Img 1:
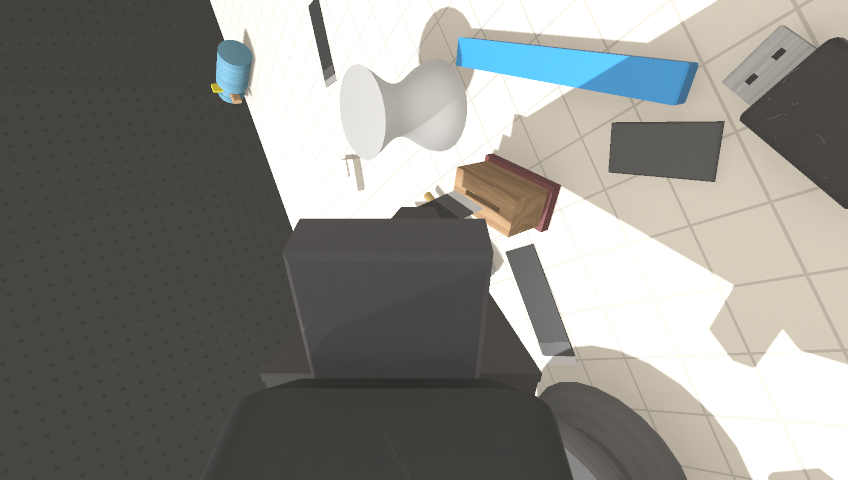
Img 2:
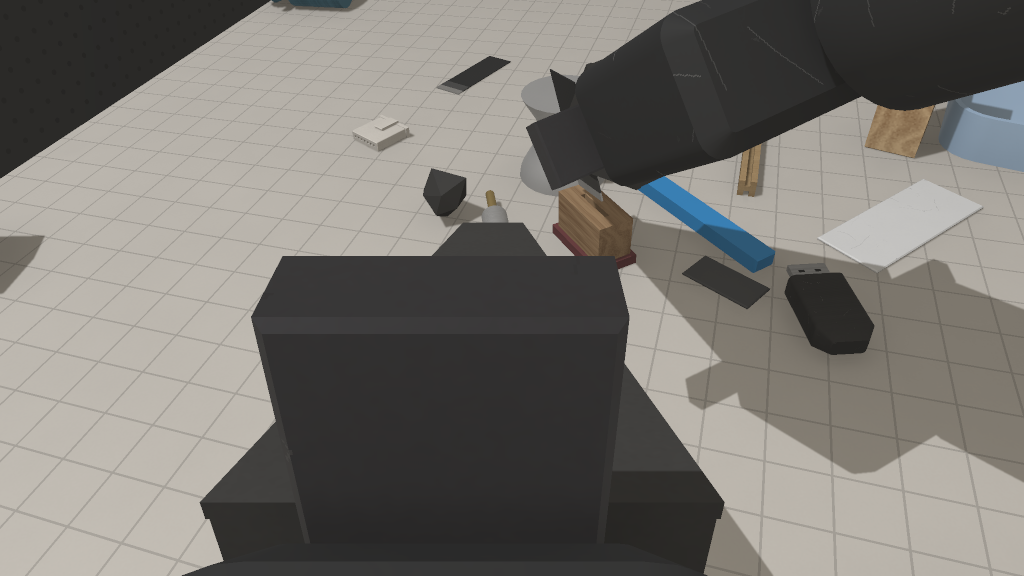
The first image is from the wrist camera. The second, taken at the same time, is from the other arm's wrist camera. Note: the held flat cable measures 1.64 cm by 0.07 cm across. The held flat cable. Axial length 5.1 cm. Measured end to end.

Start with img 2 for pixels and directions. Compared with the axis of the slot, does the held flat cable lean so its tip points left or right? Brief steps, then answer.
Tip at (590,192)
50 mm back along its center line: (563,79)
If it were straight, that would be at (596,72)
The difference has a component of 32.6 px left
At about 2.87 px/mm, that's 32.6 / 2.87 = 11.4 mm
Its tail end leans asin(11.4 / 50) = 13° that way, so its tip points right
Answer: right

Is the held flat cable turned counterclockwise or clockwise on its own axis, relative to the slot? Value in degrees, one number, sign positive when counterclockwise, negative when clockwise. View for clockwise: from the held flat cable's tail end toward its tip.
+2

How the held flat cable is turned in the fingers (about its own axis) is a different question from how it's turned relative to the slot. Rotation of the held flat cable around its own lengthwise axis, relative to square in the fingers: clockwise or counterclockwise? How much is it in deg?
clockwise, 1°

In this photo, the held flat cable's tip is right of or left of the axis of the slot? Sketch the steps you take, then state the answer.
Tip at (590,192), slot at (594,204)
Gap along the axis ≈ 3.7 mm
Pushed straight in, it lands at (590,200)
Its miss has a component of 4.5 px left
Scale that way ≈ 2.53 px/mm
Offset = 4.5 / 2.53 = 1.8 mm
Answer: left

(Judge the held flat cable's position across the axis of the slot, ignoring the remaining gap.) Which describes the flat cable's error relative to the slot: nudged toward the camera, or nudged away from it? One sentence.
It's nudged away from the camera.

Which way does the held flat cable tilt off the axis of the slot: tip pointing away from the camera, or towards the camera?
away

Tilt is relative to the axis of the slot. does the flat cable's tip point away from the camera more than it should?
yes

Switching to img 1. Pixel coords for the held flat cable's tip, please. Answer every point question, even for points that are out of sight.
(468,199)

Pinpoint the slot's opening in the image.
(481,200)

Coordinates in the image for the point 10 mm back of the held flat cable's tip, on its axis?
(446,209)

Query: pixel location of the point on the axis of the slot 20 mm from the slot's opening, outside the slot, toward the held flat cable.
(440,212)

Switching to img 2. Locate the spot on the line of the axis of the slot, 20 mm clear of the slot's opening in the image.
(596,160)

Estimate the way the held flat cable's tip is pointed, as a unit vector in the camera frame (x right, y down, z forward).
[0.27, 0.71, 0.65]

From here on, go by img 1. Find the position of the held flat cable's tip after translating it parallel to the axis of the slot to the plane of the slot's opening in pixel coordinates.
(475,197)

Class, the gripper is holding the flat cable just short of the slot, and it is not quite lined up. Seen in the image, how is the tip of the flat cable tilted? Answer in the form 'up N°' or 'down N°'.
up 8°

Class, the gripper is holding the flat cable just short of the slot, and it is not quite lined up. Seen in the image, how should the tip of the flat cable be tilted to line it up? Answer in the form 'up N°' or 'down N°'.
down 8°
